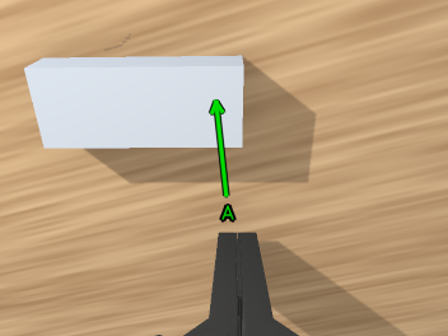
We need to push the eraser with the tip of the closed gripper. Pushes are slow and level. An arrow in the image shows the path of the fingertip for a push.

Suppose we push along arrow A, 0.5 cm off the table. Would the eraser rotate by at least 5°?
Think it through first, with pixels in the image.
The push goes from [226, 195] to [216, 102].
In the image, it goes mostly up.
The center of mass is at [142, 102].
The push's line passes right of the center of mass.
Pushing up, right of the center of mass, turns it counterclockwise.
Answer: Yes
